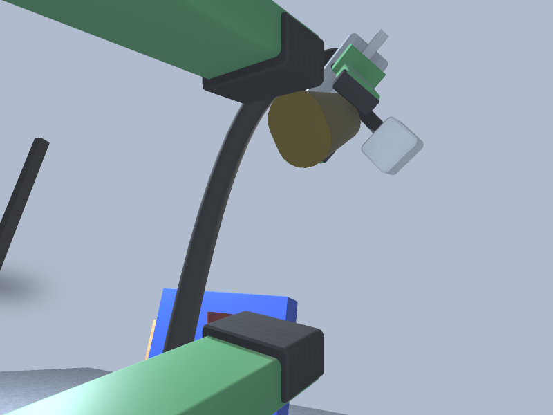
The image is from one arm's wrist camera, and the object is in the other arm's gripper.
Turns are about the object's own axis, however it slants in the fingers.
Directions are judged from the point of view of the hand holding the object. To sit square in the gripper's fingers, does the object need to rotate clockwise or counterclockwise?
Clockwise
